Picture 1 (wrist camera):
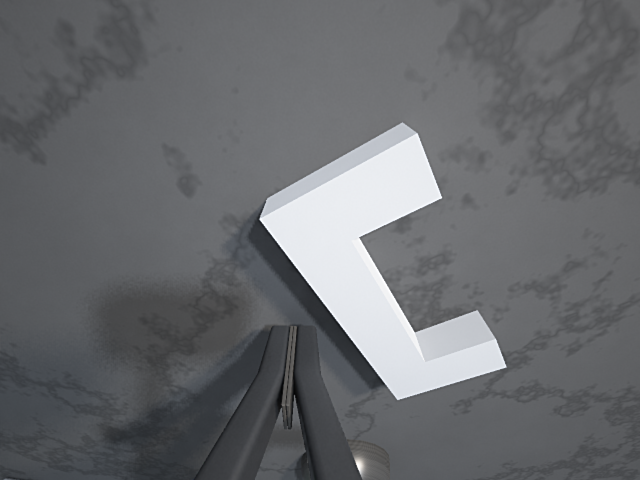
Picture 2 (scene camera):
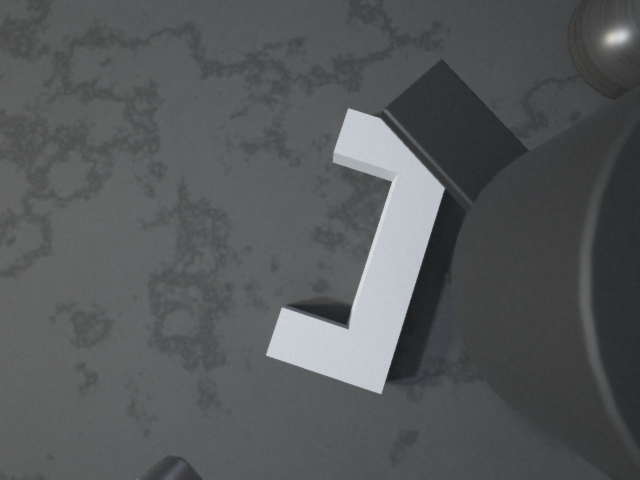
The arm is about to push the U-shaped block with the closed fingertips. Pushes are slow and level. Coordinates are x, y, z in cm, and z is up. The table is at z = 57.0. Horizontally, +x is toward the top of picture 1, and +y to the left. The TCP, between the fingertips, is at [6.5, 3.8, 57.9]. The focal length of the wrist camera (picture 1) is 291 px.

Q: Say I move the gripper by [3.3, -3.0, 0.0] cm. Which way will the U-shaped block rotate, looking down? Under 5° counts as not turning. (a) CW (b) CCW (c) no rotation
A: a
